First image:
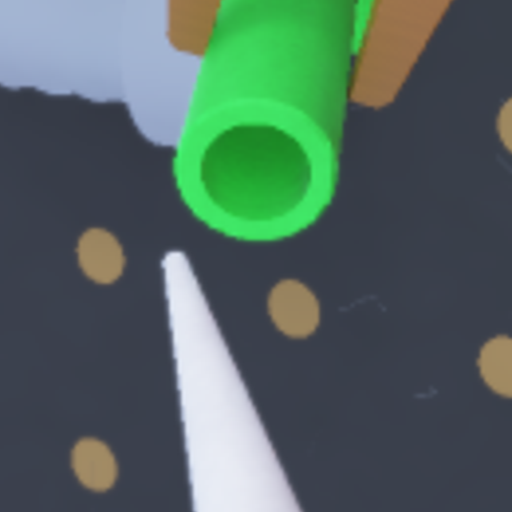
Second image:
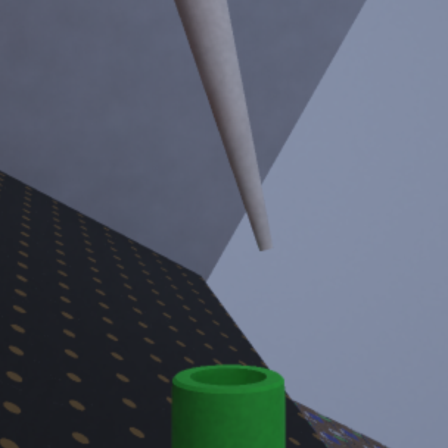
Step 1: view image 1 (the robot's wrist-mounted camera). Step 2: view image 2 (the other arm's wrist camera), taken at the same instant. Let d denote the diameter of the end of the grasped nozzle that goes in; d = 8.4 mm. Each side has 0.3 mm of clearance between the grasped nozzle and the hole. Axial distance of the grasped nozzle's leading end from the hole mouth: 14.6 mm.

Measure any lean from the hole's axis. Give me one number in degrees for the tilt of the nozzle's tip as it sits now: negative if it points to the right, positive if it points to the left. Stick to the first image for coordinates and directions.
+15.0°

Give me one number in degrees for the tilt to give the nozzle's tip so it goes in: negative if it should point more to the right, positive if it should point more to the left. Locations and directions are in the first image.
-15.0°

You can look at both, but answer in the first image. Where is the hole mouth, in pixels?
[255, 172]

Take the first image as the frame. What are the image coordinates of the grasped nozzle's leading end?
[175, 261]

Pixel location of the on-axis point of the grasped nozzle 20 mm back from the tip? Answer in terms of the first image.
[218, 412]

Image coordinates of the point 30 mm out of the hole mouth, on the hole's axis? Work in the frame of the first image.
[215, 381]

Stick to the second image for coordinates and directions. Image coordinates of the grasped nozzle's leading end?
[266, 248]

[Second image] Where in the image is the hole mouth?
[228, 376]

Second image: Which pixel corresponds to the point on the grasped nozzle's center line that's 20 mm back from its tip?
[223, 88]

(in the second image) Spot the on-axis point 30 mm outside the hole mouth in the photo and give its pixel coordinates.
[228, 120]

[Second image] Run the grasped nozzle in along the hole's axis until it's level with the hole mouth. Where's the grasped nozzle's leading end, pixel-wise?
[266, 374]

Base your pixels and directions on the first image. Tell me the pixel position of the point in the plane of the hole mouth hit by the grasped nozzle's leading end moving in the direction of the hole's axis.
[198, 169]

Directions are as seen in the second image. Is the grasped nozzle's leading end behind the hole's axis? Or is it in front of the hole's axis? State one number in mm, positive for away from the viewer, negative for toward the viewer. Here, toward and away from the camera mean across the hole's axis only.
1.3

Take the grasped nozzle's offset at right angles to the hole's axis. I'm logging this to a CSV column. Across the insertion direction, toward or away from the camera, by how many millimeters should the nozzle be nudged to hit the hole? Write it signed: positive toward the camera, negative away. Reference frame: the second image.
1.3

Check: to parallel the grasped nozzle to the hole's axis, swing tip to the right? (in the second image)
No

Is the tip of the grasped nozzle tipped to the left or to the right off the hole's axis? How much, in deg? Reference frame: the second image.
Right, 14.6 degrees
